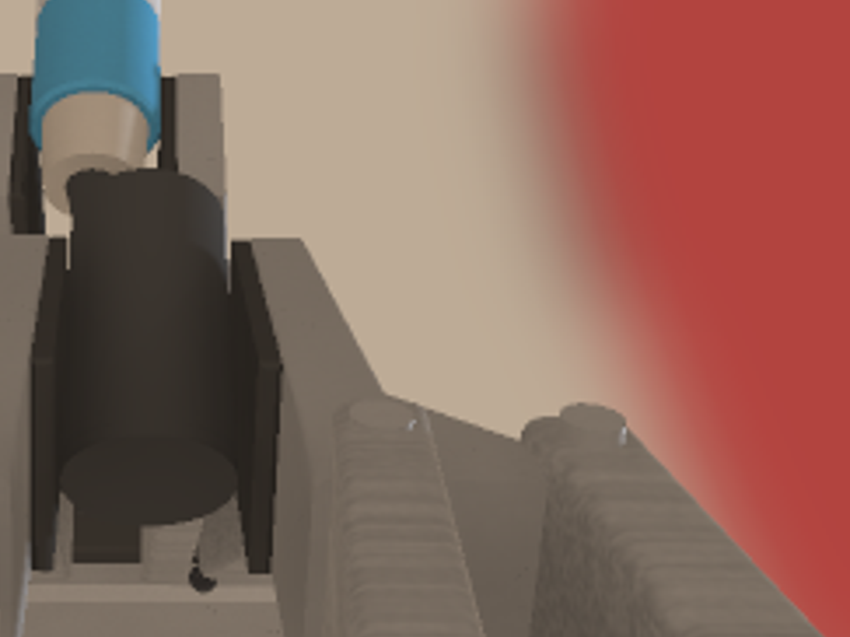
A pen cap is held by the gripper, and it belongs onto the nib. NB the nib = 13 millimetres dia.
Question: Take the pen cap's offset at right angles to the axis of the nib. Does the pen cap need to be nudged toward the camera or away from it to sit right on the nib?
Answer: Away from it
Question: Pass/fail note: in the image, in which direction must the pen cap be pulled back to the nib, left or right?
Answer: Left
